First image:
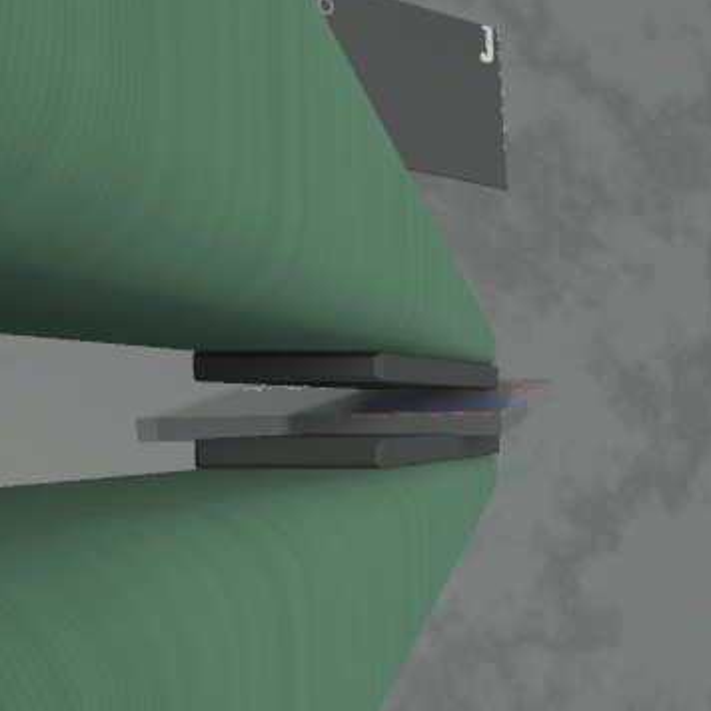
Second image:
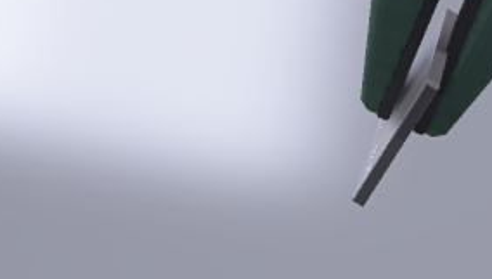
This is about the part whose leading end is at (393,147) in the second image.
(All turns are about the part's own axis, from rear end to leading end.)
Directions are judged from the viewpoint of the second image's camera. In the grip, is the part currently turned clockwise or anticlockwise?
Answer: clockwise

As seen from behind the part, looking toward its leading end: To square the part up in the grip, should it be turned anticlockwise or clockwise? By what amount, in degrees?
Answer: clockwise, 8.2°

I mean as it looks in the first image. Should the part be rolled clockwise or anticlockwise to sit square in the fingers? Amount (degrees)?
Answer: clockwise, 8.2°

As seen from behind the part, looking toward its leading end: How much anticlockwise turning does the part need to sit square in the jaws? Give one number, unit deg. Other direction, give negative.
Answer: -8.2
